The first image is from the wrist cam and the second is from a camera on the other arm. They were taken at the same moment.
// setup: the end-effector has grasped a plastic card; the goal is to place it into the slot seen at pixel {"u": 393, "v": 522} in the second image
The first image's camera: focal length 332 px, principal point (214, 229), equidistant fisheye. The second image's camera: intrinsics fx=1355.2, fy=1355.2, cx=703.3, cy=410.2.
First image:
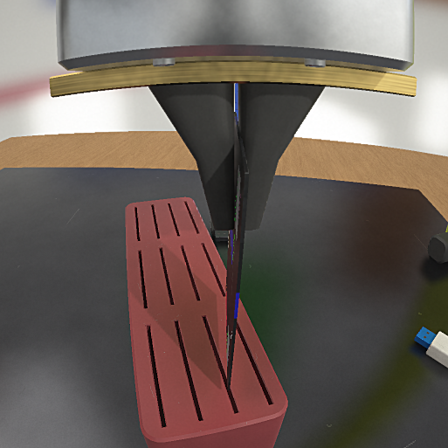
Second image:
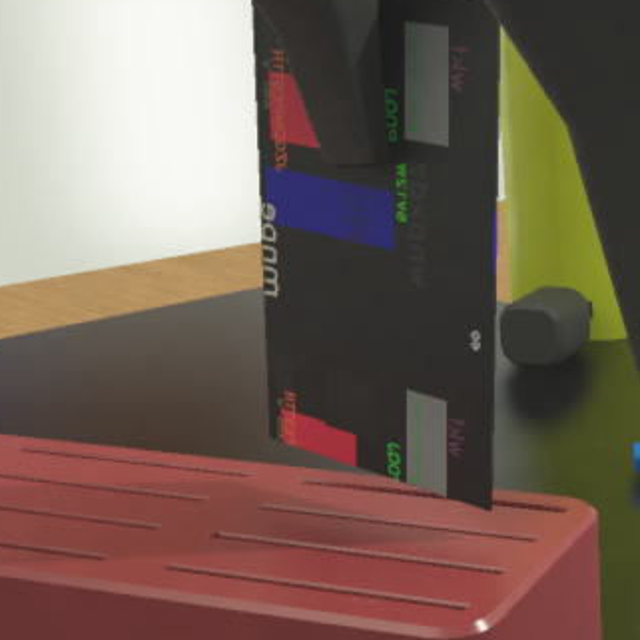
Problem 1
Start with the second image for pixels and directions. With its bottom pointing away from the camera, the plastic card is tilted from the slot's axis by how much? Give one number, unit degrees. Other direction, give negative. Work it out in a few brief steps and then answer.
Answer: If it were straight, the plastic card would be seen about 70° from end-on
It's seen about 68° from end-on
Its tail end leans 70 - 68 = 2° towards the camera, so its bottom points away from the camera
=> 2
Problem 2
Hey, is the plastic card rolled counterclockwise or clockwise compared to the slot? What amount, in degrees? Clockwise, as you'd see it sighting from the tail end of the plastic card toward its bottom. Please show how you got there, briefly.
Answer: Across its bottom, its midline runs from (276, 439) to (484, 509)
Matched to the slot, that would run from (253, 449) to (504, 496)
So it's rolled about 15° clockwise
=> 15 degrees clockwise
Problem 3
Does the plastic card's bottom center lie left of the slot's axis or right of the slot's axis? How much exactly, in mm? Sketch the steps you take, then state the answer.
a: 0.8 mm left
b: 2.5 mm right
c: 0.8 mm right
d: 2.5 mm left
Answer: Bottom at (375, 472), slot at (393, 522)
Gap along the axis ≈ 6.8 mm
Pushed straight in, it lands at (378, 507)
Its miss has a component of 14.0 px left
Scale that way ≈ 5.66 px/mm
Offset = 14.0 / 5.66 = 2.5 mm
=> d
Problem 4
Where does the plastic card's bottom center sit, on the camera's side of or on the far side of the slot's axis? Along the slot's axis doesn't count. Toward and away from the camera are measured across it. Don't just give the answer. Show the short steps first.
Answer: The second image: bottom at (375, 472), slot at (393, 522)
The first image: bottom at (227, 335), slot at (218, 358)
Let g be the gap along the axis, d the offset away from the second image's camera, and s the offset to the right in the second image
s ≈ -2.5 mm
In the second image it looks 9.3 mm out along the axis: 0.93 g + 0.38 d = 9.3
In the first image it looks 3.8 mm across the axis (right is positive): 0.7 d + 0.72 s = 3.8
Solving: g = 6.7 mm, d = 8.0 mm
=> Far side
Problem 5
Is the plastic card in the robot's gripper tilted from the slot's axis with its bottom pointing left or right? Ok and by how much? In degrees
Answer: 4 degrees left
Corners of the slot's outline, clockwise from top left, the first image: (202, 317), (206, 316), (238, 410), (234, 411)
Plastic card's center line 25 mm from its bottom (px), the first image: (230, 294)
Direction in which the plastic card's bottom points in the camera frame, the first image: [-0.02, 0.83, 0.55]
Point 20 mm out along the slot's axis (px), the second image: (385, 416)
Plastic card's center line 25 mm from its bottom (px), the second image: (373, 341)
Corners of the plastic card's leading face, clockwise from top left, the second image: (274, 440), (278, 438), (486, 508), (483, 510)
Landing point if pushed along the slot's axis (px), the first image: (227, 346)
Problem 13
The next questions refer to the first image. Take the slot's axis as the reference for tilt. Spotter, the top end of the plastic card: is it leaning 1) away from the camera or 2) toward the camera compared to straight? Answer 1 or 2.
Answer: 2
